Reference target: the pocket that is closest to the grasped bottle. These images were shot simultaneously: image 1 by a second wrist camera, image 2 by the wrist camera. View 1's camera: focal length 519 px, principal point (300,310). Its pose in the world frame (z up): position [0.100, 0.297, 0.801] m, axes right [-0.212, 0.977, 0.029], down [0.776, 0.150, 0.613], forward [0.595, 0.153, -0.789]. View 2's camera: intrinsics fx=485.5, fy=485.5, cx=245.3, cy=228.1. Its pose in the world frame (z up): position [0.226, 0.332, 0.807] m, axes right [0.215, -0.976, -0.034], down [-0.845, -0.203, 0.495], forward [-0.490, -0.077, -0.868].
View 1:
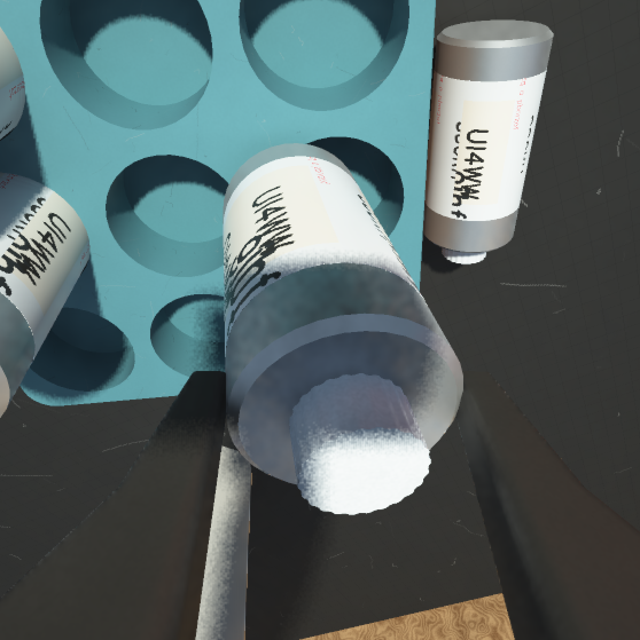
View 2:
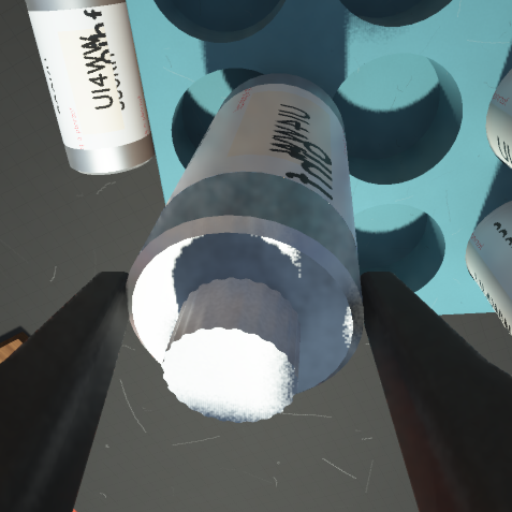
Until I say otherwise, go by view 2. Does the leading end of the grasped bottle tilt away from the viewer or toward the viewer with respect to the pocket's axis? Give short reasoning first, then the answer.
Leading end at (278,137)
50 mm back along its center line: (263,211)
If it were straight, that would be at (283,204)
The difference has a component of 8.4 px away from the viewer
At about 3.57 px/mm, that's 8.4 / 3.57 = 2.4 mm
Its tail end leans asin(2.4 / 50) = 3° that way, so its leading end points toward the viewer
Answer: toward

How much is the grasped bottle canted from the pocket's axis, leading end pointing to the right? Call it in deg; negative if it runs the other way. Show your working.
Leading end at (278,137)
50 mm back along its center line: (263,211)
If it were straight, that would be at (283,204)
The difference has a component of 19.6 px to the left
At about 4.01 px/mm, that's 19.6 / 4.01 = 4.9 mm
Its tail end leans asin(4.9 / 50) = 6° that way, so its leading end points to the right
Answer: 6

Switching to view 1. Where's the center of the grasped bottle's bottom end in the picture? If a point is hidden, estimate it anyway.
(291,209)

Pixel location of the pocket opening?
(335,204)

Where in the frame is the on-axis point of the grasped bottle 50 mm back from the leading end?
(315,294)

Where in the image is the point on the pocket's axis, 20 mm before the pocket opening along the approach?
(340,235)

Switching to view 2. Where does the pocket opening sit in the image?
(236,135)

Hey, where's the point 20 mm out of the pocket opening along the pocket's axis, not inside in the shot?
(233,157)

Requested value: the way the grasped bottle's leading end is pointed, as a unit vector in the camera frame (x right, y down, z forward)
[0.13, -0.53, 0.84]

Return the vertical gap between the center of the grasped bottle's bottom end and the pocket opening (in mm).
2.3 mm

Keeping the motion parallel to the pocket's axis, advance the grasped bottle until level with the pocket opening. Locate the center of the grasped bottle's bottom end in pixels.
(278,135)

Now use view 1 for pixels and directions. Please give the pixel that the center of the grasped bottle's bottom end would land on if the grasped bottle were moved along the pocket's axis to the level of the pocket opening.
(291,206)

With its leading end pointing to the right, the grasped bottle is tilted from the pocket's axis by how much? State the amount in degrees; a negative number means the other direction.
-6

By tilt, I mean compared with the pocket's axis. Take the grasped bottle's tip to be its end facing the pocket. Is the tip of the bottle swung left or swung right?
It's swung left.
